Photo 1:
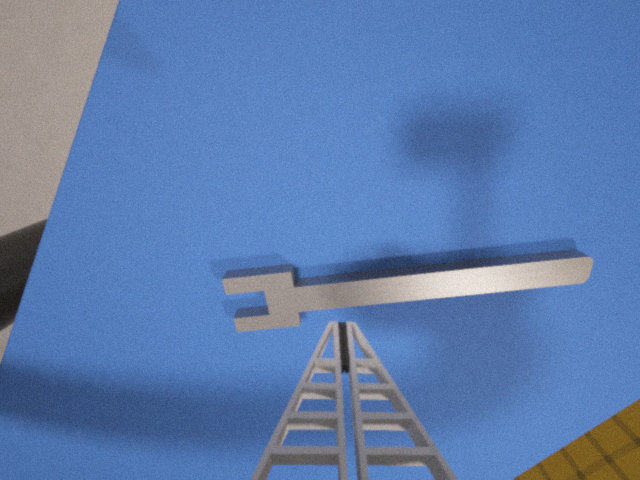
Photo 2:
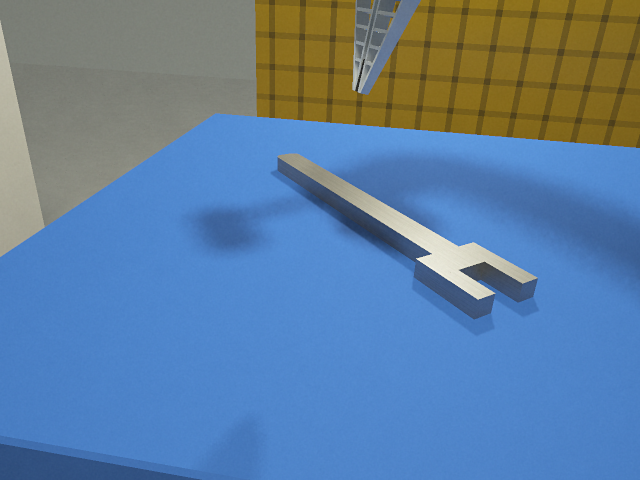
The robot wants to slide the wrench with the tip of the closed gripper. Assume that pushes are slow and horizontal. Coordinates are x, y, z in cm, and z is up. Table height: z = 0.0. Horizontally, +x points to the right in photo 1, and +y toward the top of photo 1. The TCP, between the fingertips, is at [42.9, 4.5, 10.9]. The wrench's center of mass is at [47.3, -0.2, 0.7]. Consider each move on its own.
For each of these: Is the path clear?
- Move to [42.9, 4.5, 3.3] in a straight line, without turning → Yes
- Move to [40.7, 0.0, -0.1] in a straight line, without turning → No
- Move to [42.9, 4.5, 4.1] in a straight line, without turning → Yes
